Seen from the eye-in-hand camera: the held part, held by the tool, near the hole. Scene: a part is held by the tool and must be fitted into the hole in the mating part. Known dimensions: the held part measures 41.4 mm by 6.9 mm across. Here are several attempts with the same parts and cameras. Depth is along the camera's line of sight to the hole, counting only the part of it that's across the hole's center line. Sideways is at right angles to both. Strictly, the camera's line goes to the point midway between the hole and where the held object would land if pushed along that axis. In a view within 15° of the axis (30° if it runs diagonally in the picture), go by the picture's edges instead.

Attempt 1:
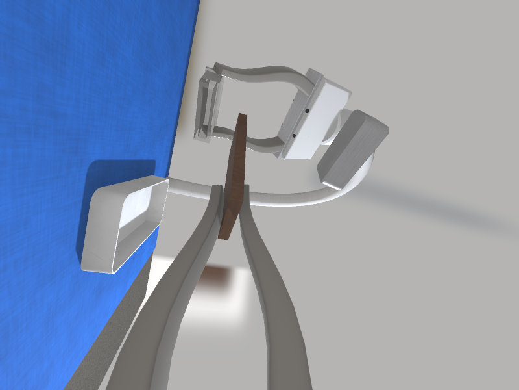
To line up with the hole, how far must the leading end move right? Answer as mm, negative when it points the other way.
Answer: -30
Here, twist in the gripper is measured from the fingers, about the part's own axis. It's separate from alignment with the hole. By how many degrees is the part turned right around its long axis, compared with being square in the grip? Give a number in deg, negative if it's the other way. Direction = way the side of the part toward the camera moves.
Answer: 16
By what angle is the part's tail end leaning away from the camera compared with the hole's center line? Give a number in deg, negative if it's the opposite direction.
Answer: 5
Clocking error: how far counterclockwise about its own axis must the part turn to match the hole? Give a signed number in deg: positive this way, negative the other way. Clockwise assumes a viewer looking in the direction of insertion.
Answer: -1
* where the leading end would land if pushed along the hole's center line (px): (237, 134)
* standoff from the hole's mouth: 2 mm

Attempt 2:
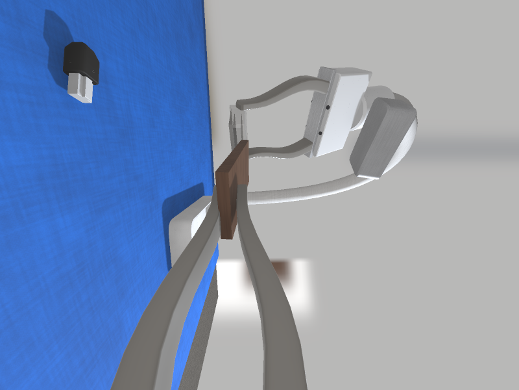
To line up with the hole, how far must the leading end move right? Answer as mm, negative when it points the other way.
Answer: -7
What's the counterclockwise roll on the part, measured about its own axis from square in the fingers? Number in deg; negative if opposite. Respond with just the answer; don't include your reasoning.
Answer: -1
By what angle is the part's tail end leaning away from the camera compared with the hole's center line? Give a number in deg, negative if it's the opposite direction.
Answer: -18
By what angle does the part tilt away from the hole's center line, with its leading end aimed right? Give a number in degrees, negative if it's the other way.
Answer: 8
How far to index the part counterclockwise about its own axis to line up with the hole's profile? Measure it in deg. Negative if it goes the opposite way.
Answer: 1
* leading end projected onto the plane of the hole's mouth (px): (245, 155)
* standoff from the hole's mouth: 12 mm

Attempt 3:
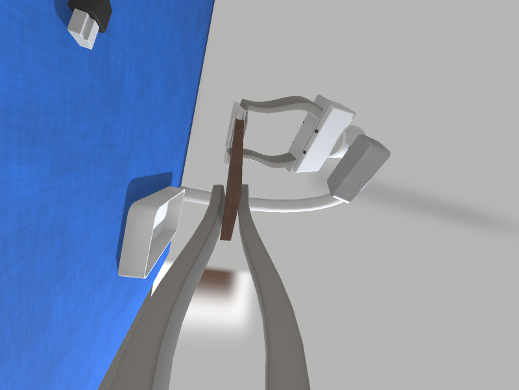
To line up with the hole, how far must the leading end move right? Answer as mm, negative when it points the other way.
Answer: -1
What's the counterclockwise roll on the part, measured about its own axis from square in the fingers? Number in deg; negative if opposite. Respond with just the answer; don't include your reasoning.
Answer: -12
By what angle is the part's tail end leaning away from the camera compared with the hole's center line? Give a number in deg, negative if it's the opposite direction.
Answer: 1
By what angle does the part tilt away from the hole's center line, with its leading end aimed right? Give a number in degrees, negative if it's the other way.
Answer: 0
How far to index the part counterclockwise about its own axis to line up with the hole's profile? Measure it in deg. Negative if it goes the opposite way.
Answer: -4
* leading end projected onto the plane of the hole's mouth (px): (236, 135)
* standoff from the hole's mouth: 13 mm

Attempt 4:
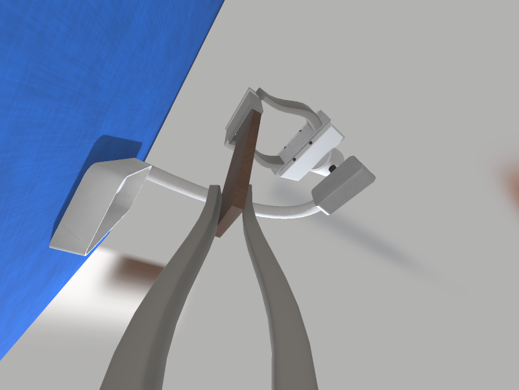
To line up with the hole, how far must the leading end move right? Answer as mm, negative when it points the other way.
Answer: -4
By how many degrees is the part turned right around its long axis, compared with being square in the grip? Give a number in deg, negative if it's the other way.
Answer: 25
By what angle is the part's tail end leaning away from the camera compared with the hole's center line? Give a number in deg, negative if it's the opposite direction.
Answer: 11
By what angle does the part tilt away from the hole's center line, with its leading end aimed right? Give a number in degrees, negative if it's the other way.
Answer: 9
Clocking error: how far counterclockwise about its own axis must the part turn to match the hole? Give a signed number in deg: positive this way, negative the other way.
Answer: -8
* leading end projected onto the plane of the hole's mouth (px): (247, 124)
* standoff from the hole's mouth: 16 mm

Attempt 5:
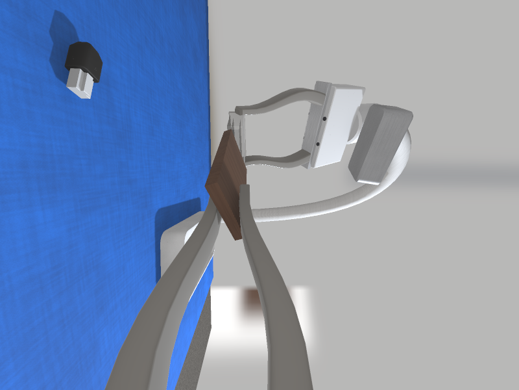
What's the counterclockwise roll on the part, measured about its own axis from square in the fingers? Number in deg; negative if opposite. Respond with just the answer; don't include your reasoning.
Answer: 18
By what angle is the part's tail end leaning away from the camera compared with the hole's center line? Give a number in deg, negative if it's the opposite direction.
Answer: -3
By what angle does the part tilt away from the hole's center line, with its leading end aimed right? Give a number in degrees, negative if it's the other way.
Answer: 0
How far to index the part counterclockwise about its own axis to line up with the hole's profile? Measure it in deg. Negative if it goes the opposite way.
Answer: -18
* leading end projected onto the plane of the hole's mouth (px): (236, 149)
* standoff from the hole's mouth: 5 mm

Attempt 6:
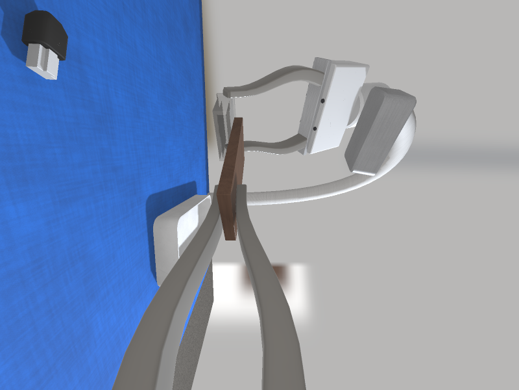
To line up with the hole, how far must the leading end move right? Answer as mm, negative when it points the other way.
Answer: -14
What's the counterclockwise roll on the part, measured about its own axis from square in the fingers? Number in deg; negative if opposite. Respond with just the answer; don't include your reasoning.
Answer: 0
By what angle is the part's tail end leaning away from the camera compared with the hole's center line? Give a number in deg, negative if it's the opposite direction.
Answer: 2
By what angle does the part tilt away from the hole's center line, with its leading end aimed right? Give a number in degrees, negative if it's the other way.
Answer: 2
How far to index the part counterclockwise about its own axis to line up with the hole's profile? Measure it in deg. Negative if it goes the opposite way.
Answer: 0
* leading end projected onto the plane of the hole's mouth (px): (240, 138)
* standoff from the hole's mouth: 3 mm

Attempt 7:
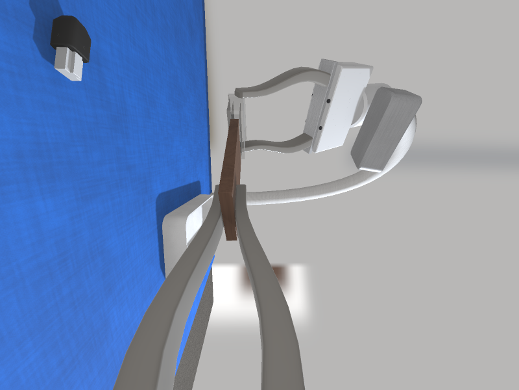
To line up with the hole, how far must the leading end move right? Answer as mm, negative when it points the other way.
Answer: 0
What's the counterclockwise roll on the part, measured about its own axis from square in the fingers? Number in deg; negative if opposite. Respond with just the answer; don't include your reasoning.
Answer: 0
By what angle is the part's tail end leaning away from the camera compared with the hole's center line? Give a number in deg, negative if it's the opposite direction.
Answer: 0
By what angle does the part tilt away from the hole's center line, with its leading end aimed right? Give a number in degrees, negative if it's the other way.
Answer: 0
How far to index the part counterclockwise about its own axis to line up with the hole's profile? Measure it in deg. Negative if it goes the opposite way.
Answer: 0
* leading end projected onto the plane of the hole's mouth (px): (236, 137)
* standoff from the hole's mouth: 9 mm

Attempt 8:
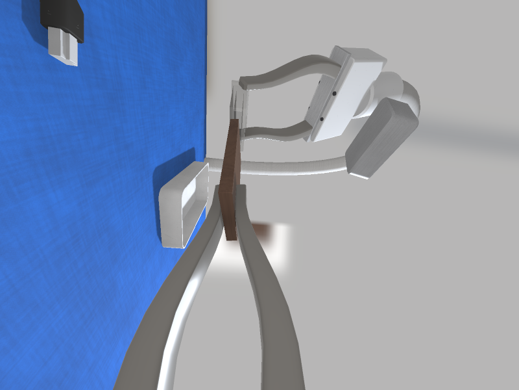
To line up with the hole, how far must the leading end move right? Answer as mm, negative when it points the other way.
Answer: 0
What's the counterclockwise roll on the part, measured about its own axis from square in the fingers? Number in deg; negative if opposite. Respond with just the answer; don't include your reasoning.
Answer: 0
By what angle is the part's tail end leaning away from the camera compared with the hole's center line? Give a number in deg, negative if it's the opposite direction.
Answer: -13
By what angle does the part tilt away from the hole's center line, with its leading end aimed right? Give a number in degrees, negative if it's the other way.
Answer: 0
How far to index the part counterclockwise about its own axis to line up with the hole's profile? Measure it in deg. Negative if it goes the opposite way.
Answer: -5
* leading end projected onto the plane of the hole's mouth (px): (237, 131)
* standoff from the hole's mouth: 14 mm
